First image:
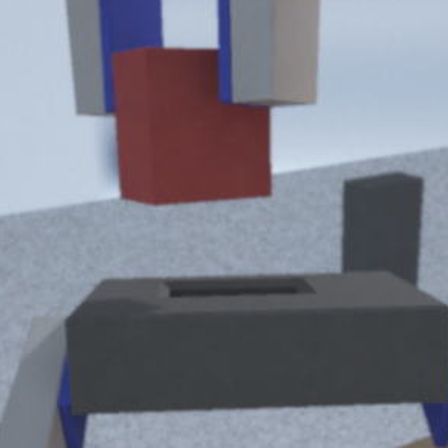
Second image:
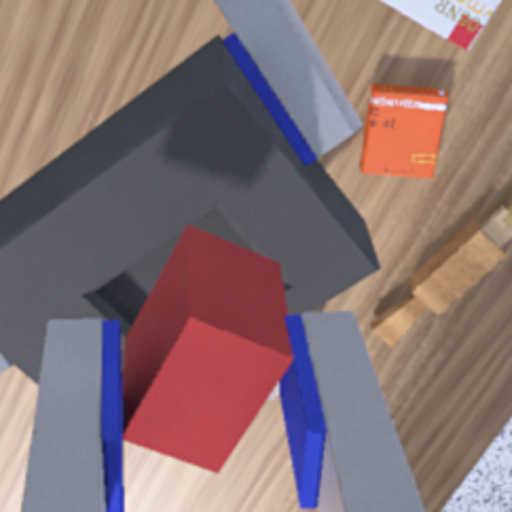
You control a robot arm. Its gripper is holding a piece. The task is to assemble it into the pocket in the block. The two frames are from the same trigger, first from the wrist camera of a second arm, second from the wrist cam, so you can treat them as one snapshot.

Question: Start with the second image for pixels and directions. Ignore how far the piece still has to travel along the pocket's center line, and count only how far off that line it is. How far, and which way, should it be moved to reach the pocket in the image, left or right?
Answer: 1.8 mm left

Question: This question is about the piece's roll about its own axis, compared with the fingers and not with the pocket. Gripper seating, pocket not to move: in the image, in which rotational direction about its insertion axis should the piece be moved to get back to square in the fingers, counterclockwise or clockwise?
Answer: Counterclockwise

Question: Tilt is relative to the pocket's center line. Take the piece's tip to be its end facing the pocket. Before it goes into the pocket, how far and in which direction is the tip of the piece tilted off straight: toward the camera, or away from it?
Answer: 3° away from the camera

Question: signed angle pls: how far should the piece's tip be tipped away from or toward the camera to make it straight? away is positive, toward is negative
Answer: -3°

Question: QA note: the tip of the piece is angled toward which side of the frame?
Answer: Right

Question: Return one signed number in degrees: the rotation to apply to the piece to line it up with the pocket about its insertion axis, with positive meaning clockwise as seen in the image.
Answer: 27

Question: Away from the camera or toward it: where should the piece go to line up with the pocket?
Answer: Away from it

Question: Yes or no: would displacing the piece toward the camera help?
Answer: No

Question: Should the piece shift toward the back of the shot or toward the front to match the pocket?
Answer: Toward the back
